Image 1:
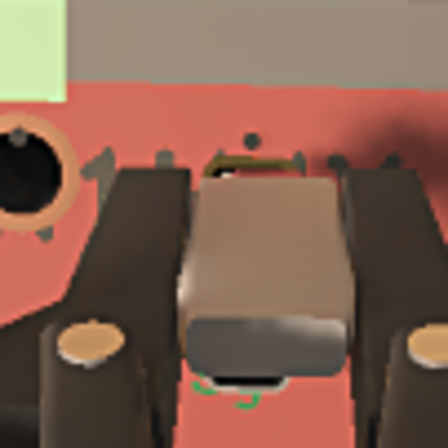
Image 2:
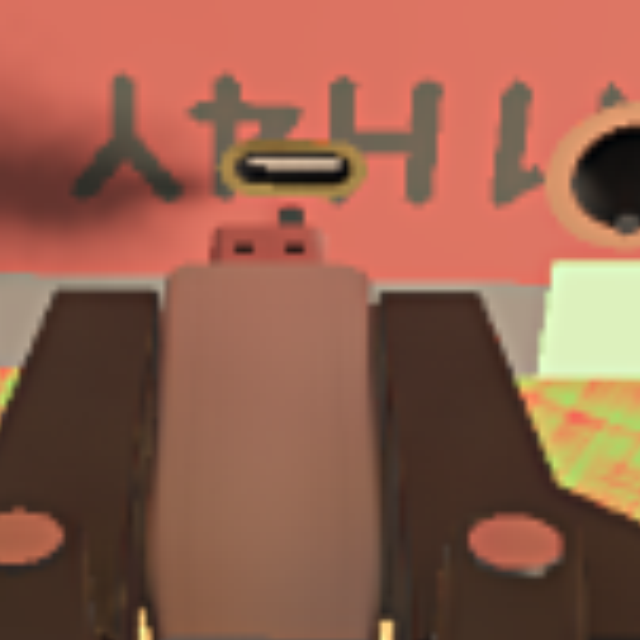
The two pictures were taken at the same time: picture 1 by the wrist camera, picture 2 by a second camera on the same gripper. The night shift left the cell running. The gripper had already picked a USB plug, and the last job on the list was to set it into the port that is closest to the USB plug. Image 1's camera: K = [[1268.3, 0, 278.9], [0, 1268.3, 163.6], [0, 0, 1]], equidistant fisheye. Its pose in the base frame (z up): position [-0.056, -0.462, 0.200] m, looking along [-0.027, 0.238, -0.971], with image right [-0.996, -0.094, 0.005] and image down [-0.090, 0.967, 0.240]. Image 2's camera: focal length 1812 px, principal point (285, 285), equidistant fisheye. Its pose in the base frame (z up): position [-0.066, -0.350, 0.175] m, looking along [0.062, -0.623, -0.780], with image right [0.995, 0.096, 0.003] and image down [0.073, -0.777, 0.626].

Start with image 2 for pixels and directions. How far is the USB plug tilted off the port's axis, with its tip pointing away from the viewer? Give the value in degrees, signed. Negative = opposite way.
3

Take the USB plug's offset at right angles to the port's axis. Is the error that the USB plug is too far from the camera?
Yes

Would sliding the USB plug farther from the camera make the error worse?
Yes
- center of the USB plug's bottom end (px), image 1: (267, 181)
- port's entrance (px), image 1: (251, 179)
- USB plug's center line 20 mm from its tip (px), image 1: (266, 247)
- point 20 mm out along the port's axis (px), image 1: (247, 231)
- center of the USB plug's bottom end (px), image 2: (268, 237)
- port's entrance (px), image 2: (293, 168)
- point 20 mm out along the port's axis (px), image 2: (295, 342)
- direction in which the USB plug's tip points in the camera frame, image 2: [0.00, -0.59, 0.81]
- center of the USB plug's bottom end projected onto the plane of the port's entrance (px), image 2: (269, 184)
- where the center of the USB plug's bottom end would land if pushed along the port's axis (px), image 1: (267, 166)
